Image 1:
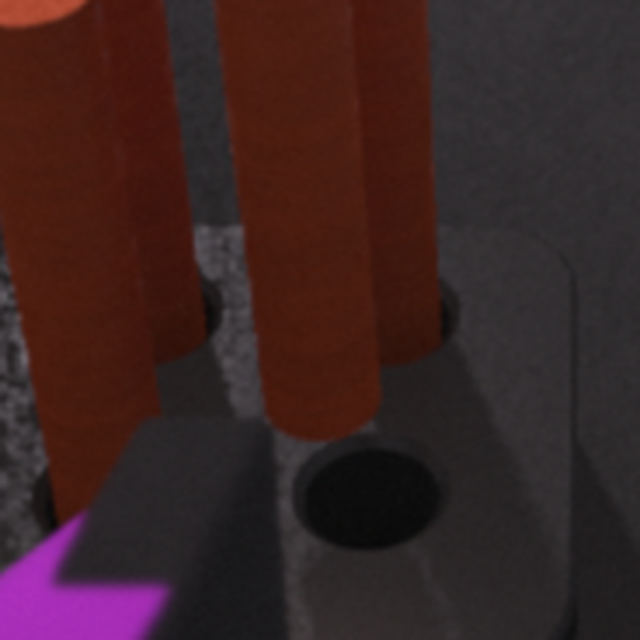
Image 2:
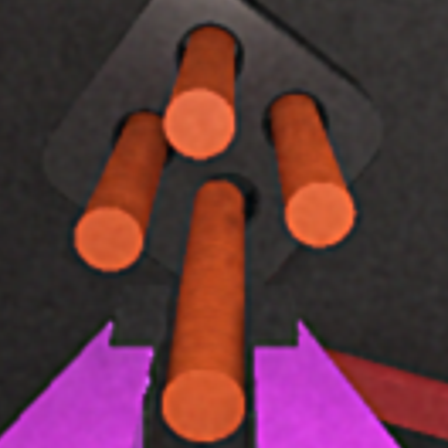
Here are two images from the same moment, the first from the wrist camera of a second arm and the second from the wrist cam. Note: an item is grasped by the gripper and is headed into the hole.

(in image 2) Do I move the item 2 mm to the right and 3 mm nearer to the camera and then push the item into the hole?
No. That move goes the wrong way. Shift the item 2 mm to the right and 3 mm further from the camera. Then push it straight in.
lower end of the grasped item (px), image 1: [322, 399]
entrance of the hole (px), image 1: [371, 490]
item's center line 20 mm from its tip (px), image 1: [305, 227]
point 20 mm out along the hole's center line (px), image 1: [359, 329]
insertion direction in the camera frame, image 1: [-0.06, 0.76, 0.64]
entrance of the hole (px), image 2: [229, 204]
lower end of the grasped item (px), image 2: [218, 204]
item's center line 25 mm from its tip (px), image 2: [215, 250]
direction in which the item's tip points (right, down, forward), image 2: [0.01, -0.31, 0.95]
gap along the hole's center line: 10 mm
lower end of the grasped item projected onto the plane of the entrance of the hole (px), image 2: [219, 188]
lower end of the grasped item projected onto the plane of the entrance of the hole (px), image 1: [329, 478]

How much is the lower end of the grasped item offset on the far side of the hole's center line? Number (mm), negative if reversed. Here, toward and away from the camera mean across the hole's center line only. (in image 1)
2

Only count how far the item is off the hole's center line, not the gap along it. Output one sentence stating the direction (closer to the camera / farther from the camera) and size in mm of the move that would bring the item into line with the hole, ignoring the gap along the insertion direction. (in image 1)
Move it 2 mm closer to the camera.
